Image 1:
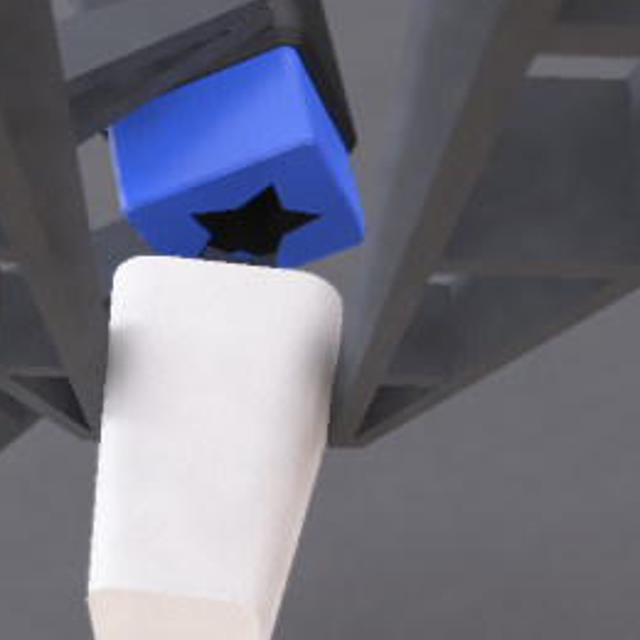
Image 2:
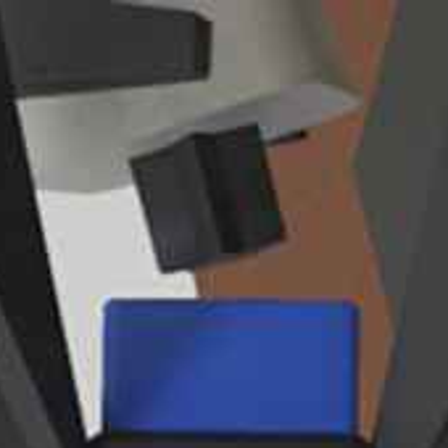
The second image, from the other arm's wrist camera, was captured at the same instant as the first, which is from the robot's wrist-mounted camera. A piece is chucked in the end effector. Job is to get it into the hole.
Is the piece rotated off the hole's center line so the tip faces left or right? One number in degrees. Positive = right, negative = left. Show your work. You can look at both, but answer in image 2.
Tip at (224, 260)
10 mm back along its center line: (193, 142)
If it were straight, that would be at (225, 146)
The difference has a component of 32.3 px left
At about 11.79 px/mm, that's 32.3 / 11.79 = 2.7 mm
Its tail end leans asin(2.7 / 10) = 16° that way, so its tip points right
Final answer: 16
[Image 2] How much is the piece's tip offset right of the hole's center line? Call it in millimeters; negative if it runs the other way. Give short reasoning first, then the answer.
Tip at (224, 260), hole at (230, 333)
Gap along the axis ≈ 5.7 mm
Pushed straight in, it lands at (223, 326)
Its miss has a component of 7.5 px left
Scale that way ≈ 11.69 px/mm
Offset = 7.5 / 11.69 = 0.6 mm
Final answer: -0.6
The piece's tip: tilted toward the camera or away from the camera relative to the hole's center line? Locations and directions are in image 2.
away
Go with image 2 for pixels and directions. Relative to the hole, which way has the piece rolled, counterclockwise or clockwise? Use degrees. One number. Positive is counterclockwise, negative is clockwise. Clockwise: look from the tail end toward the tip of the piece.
-21
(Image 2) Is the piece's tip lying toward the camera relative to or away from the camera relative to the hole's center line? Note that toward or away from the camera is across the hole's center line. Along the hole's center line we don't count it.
toward
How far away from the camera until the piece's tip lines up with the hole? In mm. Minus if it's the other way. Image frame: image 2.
1.9
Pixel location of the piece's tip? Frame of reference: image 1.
(241, 280)
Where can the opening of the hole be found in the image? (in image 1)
(251, 228)
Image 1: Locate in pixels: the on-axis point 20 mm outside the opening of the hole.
(290, 406)
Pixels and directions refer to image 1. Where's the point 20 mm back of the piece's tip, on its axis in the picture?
(211, 447)
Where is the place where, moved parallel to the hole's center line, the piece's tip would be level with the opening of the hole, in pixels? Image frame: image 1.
(231, 231)
